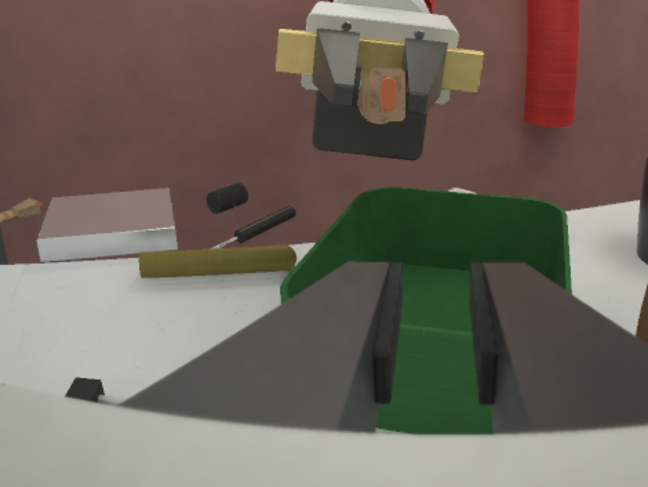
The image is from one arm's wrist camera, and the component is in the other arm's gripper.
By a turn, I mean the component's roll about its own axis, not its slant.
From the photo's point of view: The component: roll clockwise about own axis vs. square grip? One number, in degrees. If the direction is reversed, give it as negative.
-6
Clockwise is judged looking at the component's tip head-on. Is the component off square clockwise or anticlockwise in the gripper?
Anticlockwise
